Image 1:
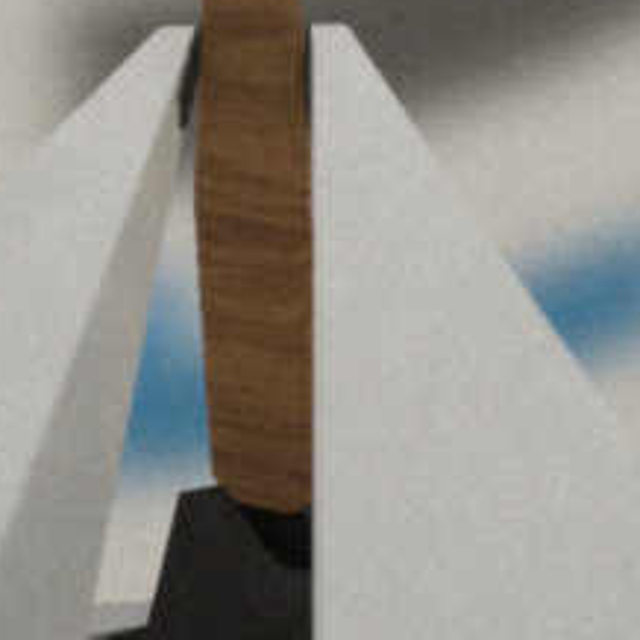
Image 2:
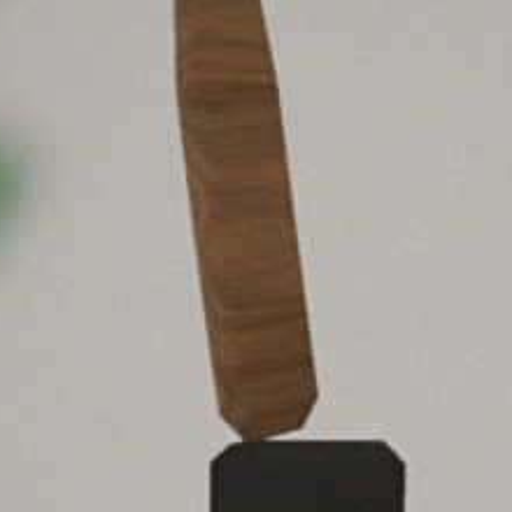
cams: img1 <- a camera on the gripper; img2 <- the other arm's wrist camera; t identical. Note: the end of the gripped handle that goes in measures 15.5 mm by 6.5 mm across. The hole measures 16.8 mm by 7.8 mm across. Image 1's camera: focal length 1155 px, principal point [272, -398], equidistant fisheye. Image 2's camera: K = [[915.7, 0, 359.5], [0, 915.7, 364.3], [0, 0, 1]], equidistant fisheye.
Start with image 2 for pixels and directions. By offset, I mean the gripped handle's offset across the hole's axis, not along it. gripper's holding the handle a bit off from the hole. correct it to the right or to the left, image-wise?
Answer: to the right

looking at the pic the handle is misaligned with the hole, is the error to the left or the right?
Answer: to the left

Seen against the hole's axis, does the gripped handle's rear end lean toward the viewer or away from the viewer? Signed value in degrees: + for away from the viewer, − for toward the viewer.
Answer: -9.3

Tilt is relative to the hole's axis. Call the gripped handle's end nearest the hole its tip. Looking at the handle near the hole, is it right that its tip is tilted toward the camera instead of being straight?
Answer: No

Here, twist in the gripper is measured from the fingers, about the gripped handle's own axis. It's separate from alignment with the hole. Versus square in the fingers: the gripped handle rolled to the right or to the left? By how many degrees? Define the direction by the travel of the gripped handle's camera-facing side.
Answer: left, 20.0°

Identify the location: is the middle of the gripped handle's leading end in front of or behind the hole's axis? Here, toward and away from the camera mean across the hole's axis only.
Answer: behind

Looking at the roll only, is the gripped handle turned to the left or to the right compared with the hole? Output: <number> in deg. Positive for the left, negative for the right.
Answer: -39.5

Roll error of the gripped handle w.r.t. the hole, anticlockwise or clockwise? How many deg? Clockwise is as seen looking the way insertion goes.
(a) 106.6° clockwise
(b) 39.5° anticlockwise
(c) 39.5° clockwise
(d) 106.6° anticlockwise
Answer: b
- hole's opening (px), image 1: [281, 527]
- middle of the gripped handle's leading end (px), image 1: [269, 498]
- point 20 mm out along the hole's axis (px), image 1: [313, 425]
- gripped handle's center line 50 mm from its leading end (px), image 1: [257, 193]
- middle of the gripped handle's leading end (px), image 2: [273, 433]
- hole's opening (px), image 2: [306, 442]
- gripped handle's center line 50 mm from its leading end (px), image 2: [226, 75]
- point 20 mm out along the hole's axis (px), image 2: [307, 298]
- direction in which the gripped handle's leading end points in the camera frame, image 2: [0.13, 0.98, 0.12]
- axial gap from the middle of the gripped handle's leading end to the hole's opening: 1 mm
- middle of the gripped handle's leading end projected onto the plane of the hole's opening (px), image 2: [273, 442]
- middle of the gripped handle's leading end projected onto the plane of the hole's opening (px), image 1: [267, 504]
